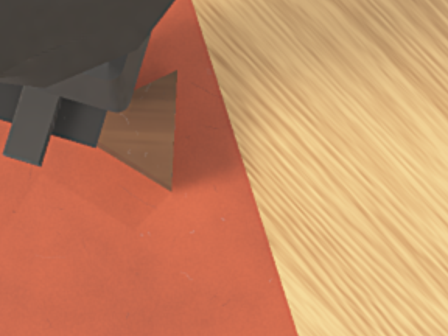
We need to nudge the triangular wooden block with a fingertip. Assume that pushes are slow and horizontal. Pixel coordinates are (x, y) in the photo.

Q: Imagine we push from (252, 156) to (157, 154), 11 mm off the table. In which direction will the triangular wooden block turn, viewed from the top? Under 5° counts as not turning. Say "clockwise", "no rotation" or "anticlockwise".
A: clockwise
